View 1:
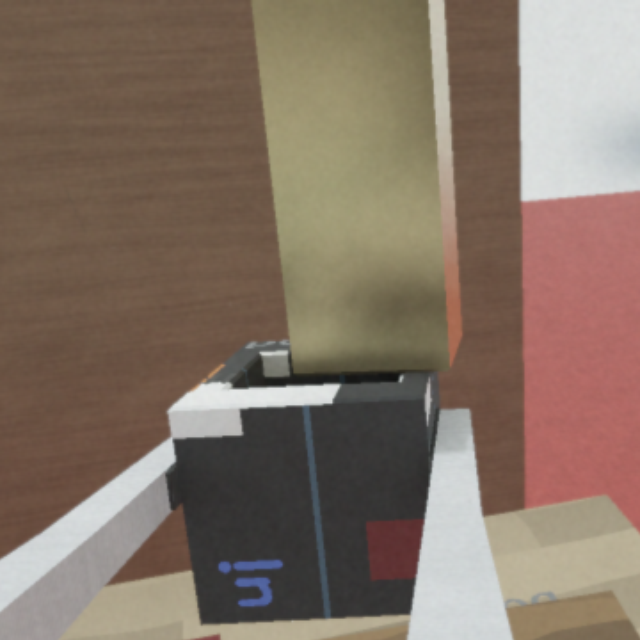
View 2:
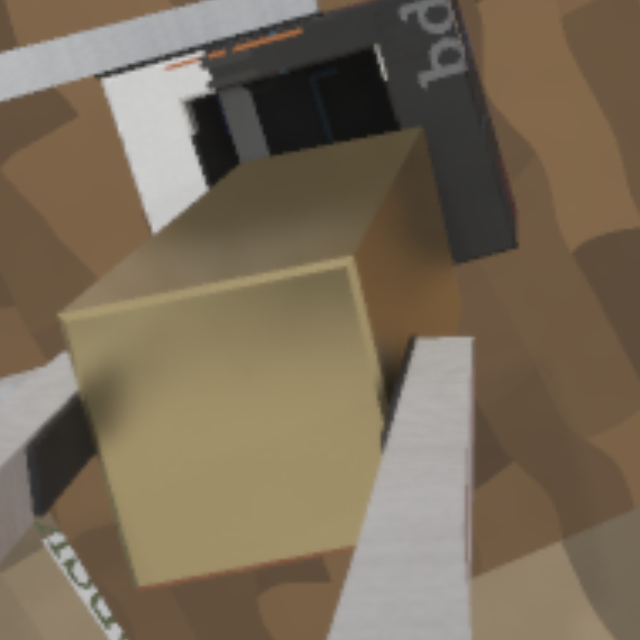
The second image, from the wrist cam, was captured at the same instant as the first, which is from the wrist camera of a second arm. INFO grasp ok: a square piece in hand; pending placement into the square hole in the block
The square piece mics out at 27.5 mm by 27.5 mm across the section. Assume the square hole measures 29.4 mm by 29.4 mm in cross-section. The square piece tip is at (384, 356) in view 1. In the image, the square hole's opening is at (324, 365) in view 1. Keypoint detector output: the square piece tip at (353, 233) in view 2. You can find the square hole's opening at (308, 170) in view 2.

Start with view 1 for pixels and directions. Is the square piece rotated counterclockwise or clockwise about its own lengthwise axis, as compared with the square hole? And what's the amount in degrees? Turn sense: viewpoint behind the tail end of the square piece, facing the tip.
Clockwise, 4°
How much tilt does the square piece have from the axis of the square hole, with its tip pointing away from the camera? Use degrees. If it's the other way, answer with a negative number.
+1
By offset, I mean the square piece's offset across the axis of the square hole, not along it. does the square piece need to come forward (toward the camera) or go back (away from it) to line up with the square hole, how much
forward, 2 mm
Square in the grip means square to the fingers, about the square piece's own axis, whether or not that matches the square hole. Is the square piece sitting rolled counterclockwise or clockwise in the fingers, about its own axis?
Counterclockwise
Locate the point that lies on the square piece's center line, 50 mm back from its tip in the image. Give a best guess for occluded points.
(361, 72)
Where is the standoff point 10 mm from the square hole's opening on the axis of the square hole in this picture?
(319, 311)
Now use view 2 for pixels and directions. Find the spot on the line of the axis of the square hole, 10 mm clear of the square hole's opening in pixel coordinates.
(300, 180)
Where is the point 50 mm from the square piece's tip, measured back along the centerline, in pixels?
(312, 305)
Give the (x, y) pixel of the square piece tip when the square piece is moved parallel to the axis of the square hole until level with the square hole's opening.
(353, 232)
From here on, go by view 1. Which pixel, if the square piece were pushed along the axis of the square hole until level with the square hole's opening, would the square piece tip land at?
(384, 358)
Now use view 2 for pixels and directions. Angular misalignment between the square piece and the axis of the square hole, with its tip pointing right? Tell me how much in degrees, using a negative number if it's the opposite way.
+1
